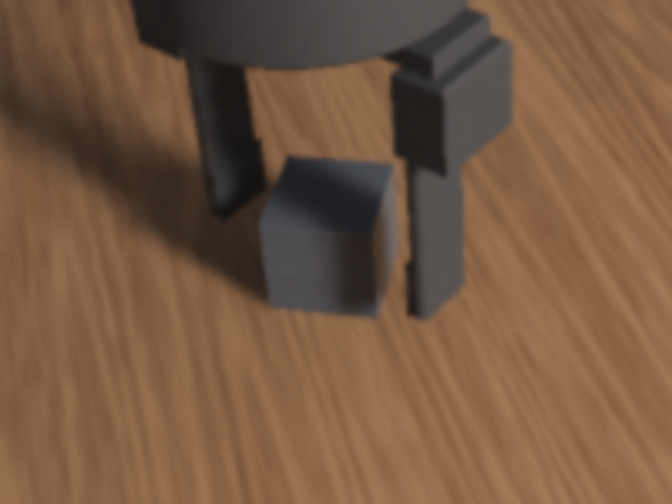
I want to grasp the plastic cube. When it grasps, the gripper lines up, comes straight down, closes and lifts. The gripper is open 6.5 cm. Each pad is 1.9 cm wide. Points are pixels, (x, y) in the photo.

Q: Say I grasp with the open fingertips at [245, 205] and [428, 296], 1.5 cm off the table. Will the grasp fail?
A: No.
